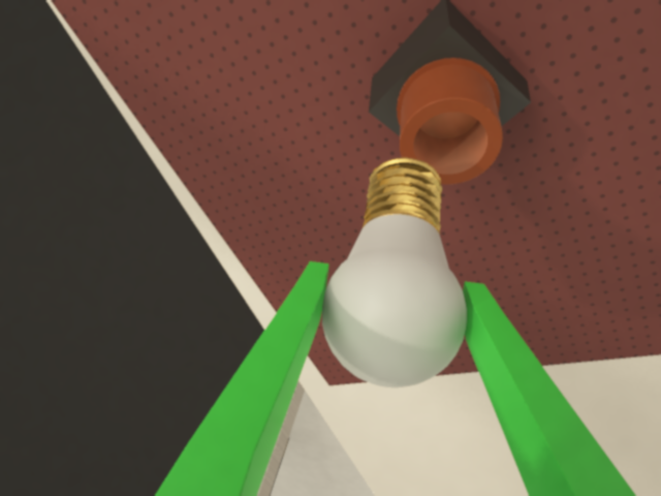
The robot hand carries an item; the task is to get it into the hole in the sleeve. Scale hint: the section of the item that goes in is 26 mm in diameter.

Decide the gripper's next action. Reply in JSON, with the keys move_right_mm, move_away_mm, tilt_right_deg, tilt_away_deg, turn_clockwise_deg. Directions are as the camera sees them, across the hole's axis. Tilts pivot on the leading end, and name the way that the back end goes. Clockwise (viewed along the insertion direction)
{"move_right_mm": 16.2, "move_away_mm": -3.2, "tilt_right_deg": 3, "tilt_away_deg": -10, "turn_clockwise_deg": 0}
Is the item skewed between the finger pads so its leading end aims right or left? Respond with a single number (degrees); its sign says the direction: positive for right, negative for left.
2
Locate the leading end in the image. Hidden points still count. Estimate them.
[405, 181]
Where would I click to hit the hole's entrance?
[449, 144]
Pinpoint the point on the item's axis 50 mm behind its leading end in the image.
[393, 303]
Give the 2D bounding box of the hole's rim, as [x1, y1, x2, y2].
[413, 112, 487, 174]
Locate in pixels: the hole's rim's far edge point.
[449, 174]
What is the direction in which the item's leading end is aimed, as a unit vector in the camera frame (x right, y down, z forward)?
[0.16, -0.81, 0.56]
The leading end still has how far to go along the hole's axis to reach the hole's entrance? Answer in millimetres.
17.6 mm
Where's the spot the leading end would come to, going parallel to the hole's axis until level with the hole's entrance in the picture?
[406, 154]
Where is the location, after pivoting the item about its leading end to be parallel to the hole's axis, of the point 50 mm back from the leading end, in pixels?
[401, 287]
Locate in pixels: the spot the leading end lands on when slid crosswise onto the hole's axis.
[452, 172]
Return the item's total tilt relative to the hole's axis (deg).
10°
